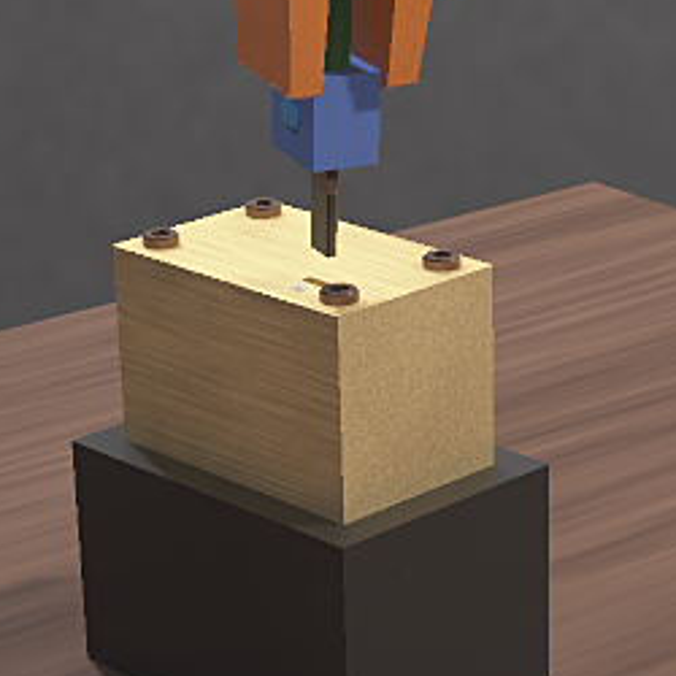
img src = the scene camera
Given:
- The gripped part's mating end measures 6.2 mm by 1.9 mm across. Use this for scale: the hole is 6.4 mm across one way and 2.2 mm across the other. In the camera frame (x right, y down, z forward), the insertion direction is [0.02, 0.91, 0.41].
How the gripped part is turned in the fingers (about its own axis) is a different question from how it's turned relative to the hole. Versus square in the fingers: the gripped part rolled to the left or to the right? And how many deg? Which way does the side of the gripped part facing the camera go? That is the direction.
Hard to tell from this view: probably between 29° left and 3° right. A closer look or another angle would help.
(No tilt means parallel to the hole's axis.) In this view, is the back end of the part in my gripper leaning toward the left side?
No
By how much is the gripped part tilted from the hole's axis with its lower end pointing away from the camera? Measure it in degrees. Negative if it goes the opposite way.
2
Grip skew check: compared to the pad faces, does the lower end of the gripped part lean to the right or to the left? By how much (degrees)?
Right, 1°
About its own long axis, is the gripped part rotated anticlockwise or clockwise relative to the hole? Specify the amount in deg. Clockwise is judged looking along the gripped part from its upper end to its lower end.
Can't tell exactly from this view: probably between 38° clockwise and 6° clockwise. A closer look or another angle would help.
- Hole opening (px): x=318, y=282
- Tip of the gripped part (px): x=323, y=251
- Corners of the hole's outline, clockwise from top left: x=299, y=280, x=309, y=276, x=338, y=285, x=327, y=288
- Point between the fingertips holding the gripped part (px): x=326, y=78
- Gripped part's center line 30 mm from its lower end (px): x=325, y=58
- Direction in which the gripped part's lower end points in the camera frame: [-0.02, 0.89, 0.45]
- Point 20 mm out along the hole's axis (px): x=314, y=155
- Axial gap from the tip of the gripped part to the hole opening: 4.8 mm
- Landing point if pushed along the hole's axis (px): x=324, y=281
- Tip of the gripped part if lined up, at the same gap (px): x=317, y=252
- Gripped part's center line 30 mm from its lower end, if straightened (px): x=317, y=56
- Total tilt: 3°
